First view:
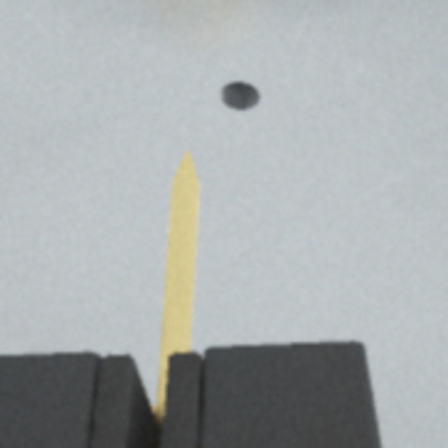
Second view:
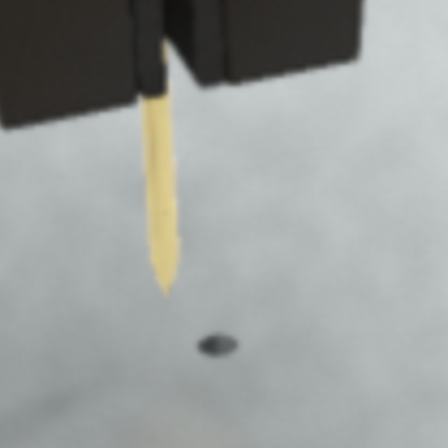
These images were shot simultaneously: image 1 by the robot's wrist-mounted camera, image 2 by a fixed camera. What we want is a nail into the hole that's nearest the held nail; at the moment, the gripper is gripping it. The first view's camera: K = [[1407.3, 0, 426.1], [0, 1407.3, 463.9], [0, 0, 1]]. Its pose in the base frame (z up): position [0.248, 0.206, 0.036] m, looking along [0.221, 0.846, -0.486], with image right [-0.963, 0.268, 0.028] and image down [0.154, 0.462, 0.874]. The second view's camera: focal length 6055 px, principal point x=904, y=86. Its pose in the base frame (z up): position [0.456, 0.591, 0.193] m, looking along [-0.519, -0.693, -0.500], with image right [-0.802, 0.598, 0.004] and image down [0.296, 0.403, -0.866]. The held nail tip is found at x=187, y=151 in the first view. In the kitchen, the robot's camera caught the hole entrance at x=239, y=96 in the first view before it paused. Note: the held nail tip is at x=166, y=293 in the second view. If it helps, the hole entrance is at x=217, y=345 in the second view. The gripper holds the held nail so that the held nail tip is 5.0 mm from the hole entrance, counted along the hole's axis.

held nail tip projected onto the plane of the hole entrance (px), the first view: x=191, y=97
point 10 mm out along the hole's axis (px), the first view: x=234, y=207
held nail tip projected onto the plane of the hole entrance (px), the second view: x=170, y=354
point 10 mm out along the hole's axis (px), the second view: x=210, y=224
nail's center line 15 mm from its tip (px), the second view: x=156, y=112

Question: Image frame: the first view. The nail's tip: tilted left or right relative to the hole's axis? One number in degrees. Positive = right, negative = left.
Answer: 0

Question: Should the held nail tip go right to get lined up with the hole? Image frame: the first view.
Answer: yes

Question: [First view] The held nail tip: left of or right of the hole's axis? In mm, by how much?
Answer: left, 3.3 mm
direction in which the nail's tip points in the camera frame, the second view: [-0.02, 0.85, 0.53]
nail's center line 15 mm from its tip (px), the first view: x=176, y=336

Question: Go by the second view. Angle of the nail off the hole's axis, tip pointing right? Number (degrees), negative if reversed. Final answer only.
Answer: 0
